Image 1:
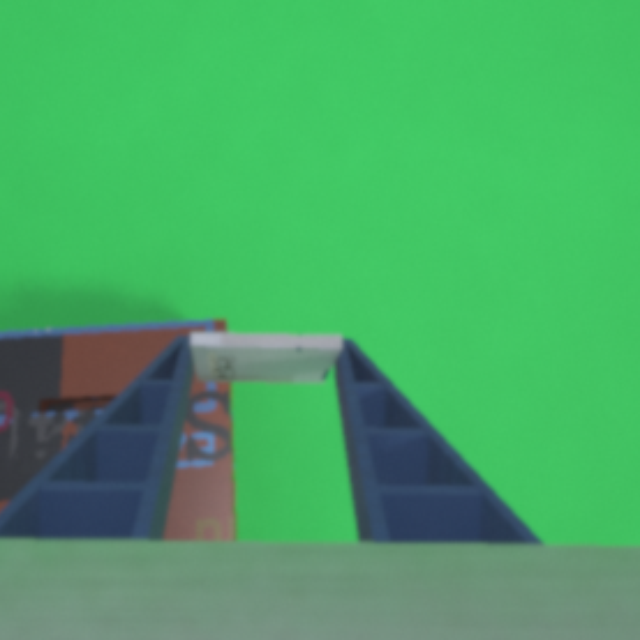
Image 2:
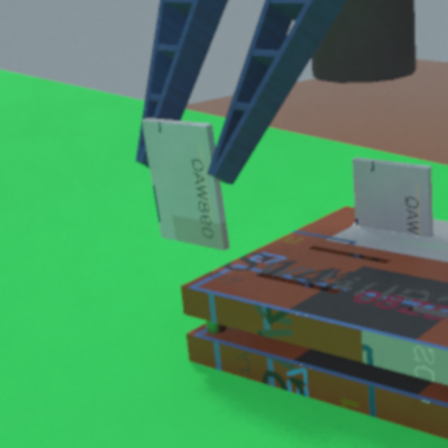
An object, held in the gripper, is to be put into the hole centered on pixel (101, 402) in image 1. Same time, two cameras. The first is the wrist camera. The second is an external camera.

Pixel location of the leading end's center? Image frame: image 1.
(261, 377)

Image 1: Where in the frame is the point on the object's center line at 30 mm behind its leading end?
(266, 342)

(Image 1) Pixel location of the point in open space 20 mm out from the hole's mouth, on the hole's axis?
(81, 387)

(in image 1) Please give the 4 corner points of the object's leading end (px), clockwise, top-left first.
(198, 370), (323, 372), (323, 383), (198, 381)

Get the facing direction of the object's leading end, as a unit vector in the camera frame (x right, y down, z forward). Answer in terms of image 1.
[-0.05, 0.44, 0.90]

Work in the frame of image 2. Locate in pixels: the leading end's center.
(194, 243)

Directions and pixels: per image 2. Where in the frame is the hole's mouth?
(297, 282)

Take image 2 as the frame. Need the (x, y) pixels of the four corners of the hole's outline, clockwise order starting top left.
(255, 276), (262, 272), (342, 289), (335, 293)

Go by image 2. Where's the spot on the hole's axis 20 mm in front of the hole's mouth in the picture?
(291, 204)

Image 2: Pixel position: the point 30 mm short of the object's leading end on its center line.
(177, 129)

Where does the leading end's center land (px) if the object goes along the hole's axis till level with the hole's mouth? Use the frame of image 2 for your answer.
(197, 264)

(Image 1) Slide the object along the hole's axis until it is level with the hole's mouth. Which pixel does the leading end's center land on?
(261, 381)

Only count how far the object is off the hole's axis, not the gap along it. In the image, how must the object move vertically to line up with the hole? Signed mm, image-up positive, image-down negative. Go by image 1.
-4.0 mm

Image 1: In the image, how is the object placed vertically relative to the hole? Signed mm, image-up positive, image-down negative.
+4.0 mm

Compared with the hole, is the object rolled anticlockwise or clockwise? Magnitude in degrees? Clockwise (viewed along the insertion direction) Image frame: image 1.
Clockwise, 4 degrees

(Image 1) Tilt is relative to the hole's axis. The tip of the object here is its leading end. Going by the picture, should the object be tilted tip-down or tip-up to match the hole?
tip-up

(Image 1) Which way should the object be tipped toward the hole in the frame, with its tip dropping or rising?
rising

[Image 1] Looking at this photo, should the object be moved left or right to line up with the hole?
It should be moved left.

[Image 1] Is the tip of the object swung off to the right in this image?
No.

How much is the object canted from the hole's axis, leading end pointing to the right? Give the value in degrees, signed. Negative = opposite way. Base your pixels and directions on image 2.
2

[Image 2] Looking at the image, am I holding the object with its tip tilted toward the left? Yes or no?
No
